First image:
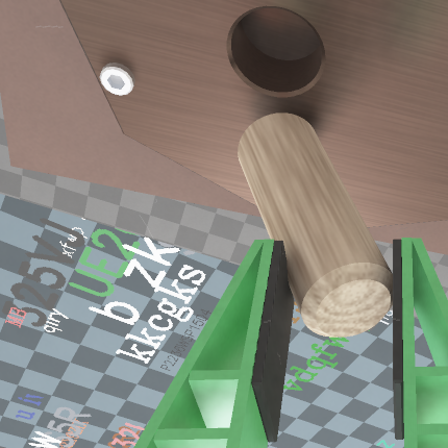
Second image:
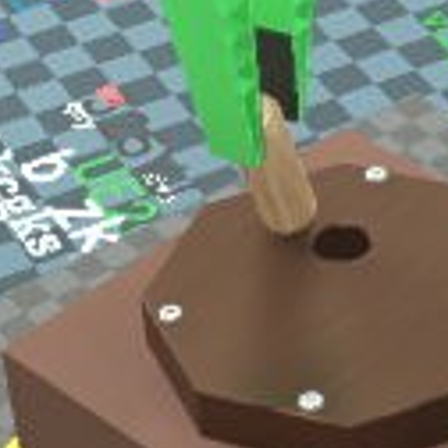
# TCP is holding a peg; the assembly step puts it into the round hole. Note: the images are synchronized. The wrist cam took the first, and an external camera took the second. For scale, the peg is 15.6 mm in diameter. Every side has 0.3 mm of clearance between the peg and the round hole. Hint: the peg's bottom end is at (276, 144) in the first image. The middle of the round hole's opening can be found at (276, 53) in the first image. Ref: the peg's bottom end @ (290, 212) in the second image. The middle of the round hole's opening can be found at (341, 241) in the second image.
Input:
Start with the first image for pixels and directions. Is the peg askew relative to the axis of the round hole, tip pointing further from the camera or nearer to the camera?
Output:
Further
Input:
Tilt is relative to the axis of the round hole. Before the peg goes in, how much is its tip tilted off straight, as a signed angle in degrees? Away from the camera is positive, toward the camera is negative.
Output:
+7°
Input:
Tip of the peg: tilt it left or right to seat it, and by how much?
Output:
Right by 20°
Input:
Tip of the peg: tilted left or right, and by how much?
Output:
Left by 20°
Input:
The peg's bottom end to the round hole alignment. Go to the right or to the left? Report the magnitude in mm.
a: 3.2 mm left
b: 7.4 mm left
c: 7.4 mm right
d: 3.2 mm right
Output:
a
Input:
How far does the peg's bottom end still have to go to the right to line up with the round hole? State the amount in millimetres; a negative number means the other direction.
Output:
-3.2
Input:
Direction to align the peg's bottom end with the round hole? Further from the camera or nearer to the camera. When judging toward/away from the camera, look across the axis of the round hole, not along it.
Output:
Nearer
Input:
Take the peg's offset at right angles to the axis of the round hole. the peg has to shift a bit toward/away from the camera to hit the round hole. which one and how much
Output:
toward, 16.7 mm
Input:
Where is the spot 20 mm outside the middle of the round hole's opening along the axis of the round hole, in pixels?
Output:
(263, 115)
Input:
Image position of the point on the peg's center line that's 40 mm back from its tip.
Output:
(339, 279)
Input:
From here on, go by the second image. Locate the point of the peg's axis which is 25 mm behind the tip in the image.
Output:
(269, 161)
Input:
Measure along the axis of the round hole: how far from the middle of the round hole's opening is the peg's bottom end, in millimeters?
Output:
3.5 mm
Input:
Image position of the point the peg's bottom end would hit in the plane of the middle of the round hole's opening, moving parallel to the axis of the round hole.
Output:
(290, 222)
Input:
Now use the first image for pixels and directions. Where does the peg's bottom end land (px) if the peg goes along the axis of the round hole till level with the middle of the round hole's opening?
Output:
(278, 134)
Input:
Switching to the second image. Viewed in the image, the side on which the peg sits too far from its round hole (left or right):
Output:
Left
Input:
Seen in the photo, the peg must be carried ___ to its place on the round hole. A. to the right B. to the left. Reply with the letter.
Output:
A
